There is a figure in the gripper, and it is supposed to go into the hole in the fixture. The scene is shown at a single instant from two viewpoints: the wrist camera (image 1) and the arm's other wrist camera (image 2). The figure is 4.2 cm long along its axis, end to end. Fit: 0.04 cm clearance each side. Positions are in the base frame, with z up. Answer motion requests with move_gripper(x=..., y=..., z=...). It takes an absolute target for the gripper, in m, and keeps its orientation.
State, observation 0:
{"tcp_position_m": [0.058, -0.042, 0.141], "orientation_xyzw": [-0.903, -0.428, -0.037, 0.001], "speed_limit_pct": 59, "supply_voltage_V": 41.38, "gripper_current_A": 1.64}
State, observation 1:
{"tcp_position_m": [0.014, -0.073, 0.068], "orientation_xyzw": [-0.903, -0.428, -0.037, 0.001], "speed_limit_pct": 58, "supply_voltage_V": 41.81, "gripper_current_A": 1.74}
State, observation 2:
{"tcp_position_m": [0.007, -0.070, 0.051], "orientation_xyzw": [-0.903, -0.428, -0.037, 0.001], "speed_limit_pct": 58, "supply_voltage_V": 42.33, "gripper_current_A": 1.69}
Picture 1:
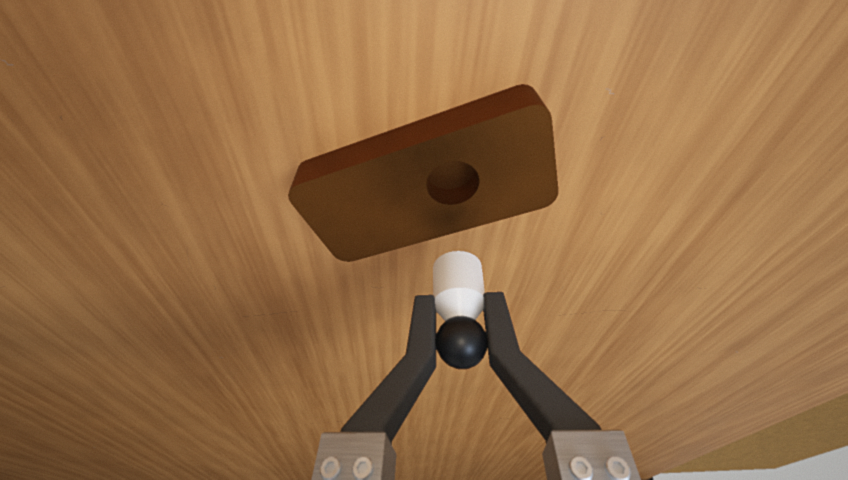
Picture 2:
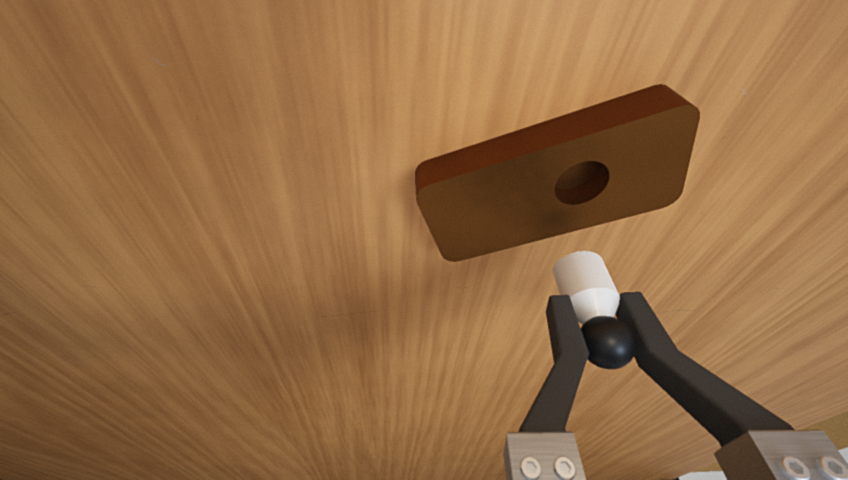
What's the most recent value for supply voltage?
42.33 V

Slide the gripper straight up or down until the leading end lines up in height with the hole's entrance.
move_gripper(x=0.007, y=-0.070, z=0.035)

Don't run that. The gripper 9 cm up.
move_gripper(x=0.007, y=-0.070, z=0.141)
